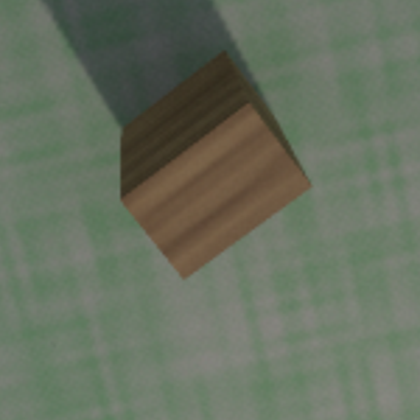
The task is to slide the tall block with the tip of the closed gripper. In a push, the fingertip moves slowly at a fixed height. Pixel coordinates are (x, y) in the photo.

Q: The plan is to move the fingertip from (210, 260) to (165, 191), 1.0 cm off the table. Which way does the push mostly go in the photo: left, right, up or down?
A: up

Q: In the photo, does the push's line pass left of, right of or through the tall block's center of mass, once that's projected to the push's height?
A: Left of it

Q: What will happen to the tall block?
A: It slides, and turns clockwise by about 15° (seen from above).
